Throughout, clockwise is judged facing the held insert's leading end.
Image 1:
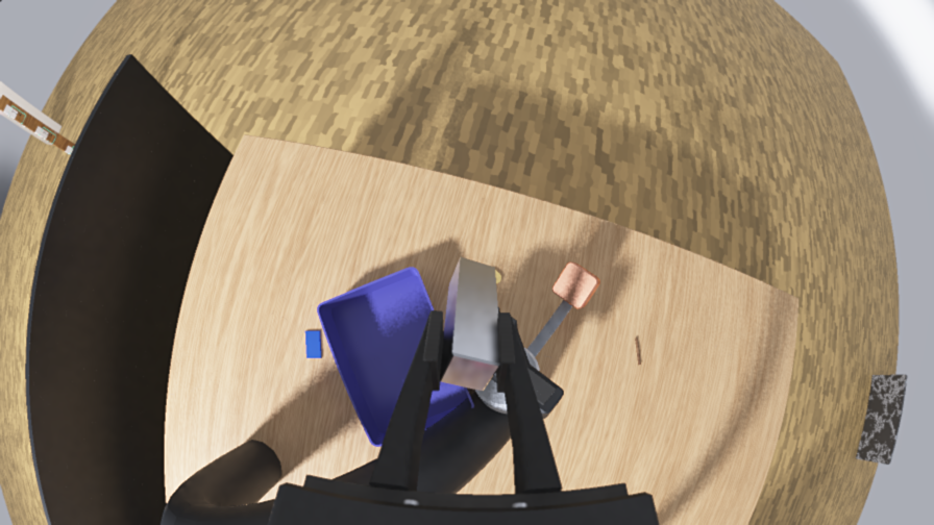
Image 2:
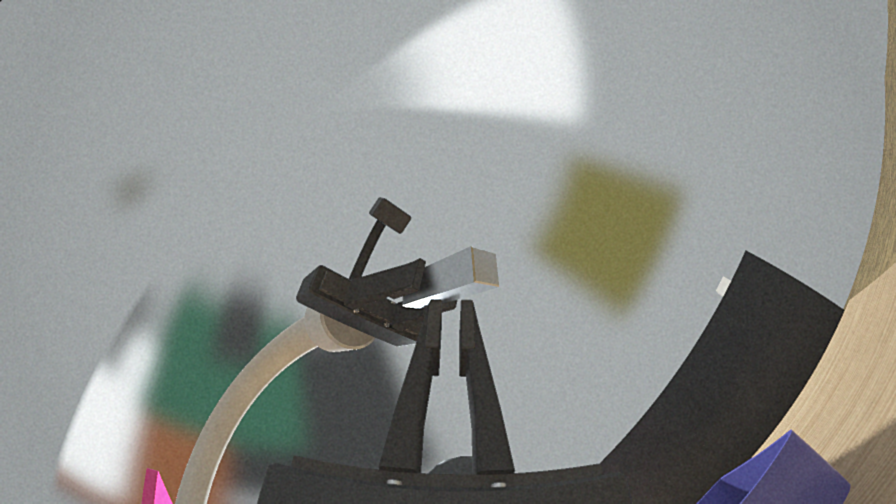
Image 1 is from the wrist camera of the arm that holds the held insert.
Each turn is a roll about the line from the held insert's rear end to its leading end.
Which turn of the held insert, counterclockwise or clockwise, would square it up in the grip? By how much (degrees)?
Clockwise, 18°
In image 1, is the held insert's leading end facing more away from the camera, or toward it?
Away
